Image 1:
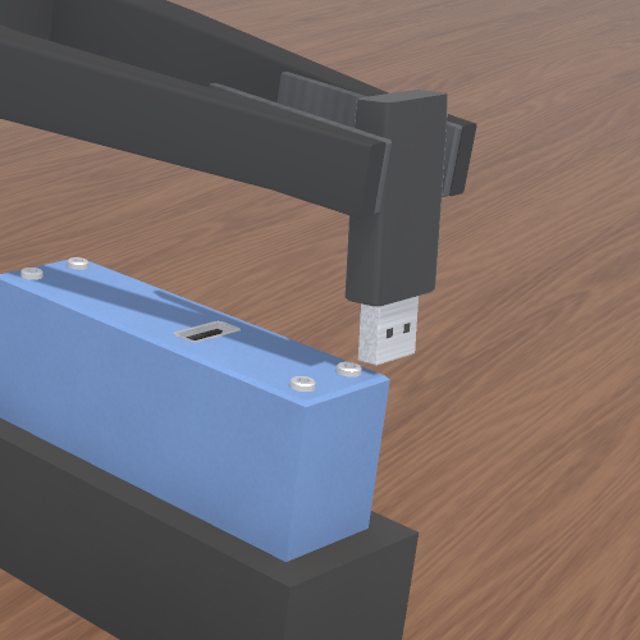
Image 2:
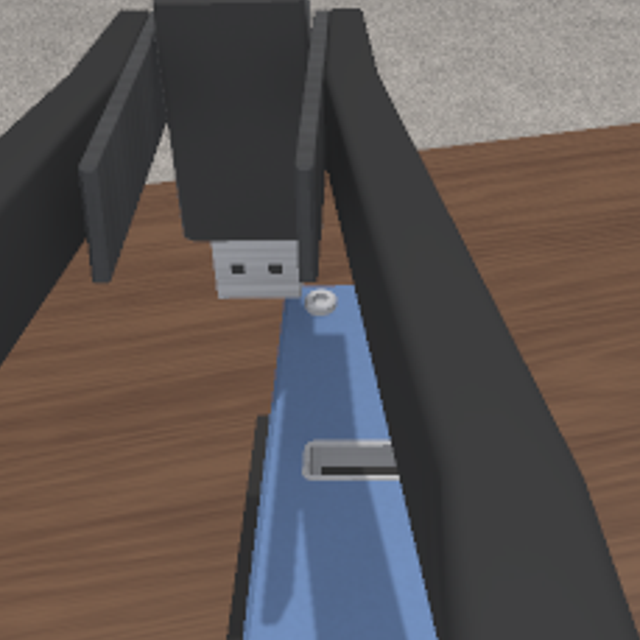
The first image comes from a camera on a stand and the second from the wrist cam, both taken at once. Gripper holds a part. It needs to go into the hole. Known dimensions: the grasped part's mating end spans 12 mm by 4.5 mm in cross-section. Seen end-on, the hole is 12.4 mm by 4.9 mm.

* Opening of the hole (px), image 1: (207, 331)
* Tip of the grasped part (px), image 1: (386, 357)
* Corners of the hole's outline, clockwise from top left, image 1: (176, 333), (219, 322), (237, 329), (194, 341)
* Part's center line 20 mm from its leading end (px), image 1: (392, 253)
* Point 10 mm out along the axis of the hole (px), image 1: (212, 283)
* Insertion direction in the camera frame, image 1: [-0.06, 0.93, 0.37]
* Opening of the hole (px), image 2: (360, 460)
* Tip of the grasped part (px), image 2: (261, 288)
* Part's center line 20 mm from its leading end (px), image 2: (249, 177)
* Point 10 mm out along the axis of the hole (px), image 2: (358, 396)
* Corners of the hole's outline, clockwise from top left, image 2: (310, 445), (411, 445), (412, 475), (308, 475)
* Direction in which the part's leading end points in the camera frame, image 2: [0.03, 0.84, 0.55]
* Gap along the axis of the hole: 2 mm
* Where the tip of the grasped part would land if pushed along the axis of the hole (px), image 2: (261, 298)
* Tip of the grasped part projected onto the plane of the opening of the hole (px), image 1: (385, 366)
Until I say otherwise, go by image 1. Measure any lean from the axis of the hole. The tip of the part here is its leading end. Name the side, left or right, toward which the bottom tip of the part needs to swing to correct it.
left
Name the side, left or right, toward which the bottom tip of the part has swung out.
right
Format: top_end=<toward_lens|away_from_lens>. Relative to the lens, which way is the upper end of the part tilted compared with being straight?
top_end=away_from_lens
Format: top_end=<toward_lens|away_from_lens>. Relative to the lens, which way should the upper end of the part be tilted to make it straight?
top_end=toward_lens
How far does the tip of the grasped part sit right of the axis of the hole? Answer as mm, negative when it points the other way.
34
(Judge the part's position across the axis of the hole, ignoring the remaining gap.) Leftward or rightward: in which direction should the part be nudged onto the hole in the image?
Leftward
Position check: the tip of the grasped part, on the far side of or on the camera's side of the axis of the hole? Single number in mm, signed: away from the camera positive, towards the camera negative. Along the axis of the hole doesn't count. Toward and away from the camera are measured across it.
-8
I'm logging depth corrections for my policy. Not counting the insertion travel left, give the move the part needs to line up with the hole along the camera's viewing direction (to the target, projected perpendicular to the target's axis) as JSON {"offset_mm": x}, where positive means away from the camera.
{"offset_mm": 8}
